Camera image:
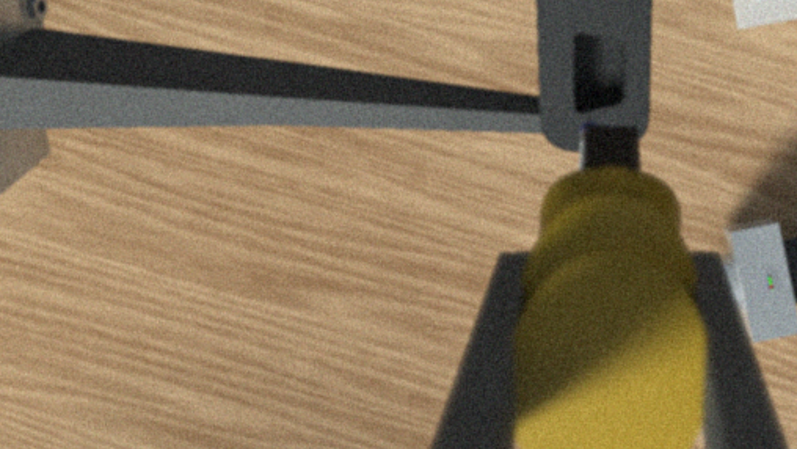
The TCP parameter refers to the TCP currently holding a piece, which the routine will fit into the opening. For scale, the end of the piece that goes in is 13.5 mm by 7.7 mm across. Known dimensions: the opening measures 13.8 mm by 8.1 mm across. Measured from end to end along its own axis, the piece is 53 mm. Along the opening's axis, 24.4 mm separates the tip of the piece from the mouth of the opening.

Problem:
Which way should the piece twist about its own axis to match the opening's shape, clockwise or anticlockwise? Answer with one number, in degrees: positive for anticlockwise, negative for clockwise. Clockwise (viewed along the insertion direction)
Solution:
3

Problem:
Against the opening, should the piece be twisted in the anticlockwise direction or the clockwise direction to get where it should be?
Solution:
anticlockwise

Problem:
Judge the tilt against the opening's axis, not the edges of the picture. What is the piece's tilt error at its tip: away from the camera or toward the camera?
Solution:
The tip is off by 7° away from the camera.

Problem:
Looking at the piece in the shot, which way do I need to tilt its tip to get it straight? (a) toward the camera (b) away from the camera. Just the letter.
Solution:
a

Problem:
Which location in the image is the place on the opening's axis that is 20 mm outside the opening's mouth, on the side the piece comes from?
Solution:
[606, 133]

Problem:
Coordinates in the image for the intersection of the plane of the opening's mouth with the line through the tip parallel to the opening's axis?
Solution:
[598, 82]

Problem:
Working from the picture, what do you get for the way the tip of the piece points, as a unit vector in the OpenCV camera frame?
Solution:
[0.00, -0.36, 0.93]

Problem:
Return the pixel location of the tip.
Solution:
[608, 158]

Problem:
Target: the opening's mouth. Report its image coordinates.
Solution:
[599, 73]

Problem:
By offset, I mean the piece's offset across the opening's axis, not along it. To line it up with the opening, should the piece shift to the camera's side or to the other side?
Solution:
the camera's side
